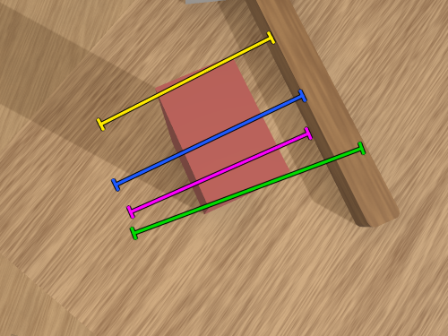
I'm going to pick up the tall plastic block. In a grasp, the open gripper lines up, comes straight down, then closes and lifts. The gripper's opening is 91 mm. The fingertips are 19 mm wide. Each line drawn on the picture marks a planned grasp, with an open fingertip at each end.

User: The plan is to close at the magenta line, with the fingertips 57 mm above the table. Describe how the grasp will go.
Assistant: It's held firmly, and lifts cleanly.
